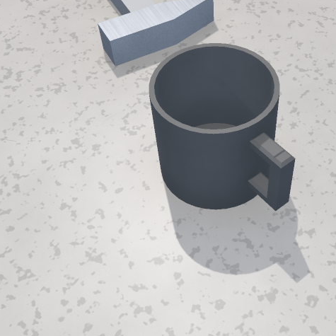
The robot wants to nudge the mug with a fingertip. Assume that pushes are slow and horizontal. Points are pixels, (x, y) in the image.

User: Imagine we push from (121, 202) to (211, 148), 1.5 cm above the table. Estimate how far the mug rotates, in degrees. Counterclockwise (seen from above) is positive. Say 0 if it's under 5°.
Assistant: -19
